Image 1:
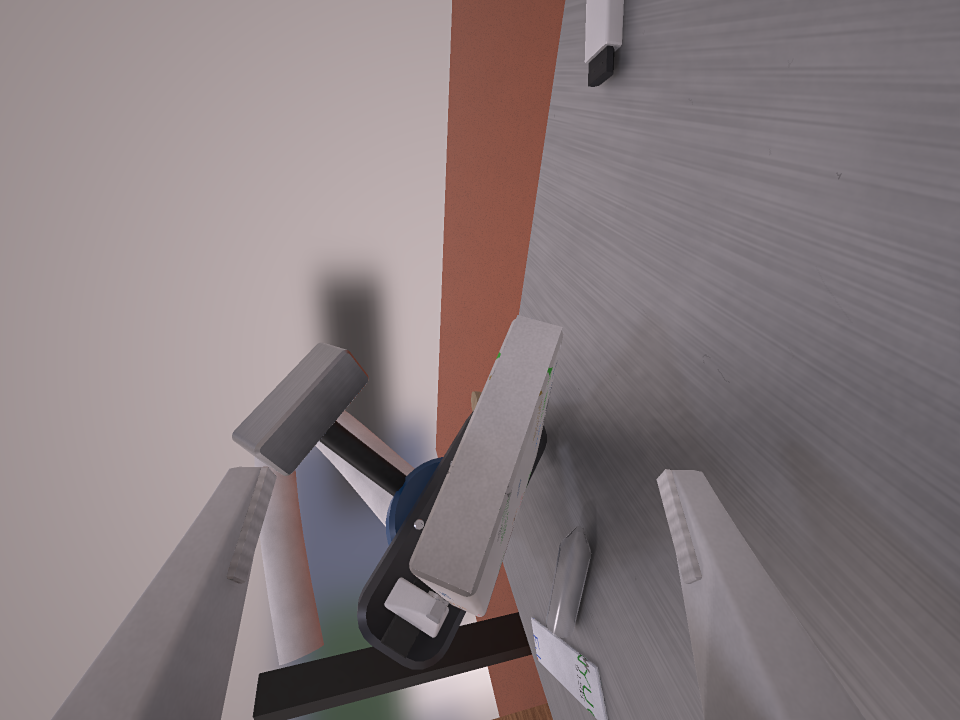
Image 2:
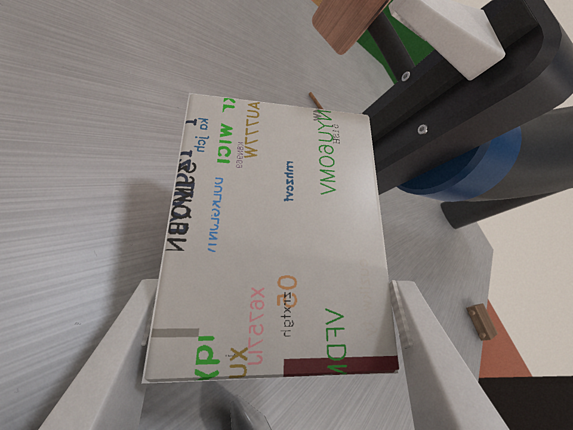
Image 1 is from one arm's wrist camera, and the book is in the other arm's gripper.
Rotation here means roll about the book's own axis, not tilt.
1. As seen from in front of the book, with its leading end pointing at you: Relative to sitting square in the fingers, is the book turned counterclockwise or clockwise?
counterclockwise
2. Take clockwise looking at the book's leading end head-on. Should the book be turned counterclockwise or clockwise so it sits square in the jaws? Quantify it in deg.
8 deg clockwise
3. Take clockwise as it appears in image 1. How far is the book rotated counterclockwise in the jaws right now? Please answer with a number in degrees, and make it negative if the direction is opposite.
8
